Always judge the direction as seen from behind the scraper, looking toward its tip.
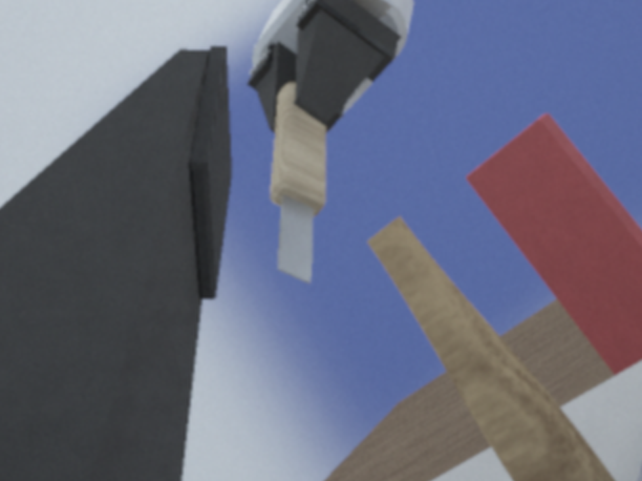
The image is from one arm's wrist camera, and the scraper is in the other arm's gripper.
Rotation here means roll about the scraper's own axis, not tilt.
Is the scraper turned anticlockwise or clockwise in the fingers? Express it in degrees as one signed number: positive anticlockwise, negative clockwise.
-4
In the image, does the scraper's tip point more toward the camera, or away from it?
toward
